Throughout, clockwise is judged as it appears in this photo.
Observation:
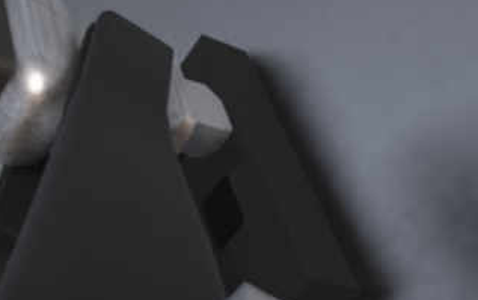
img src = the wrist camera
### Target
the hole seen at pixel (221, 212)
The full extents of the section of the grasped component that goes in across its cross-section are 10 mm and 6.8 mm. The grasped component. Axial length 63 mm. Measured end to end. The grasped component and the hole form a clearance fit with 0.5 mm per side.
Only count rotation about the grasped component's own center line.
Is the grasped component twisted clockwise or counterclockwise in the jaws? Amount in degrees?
0.1° clockwise
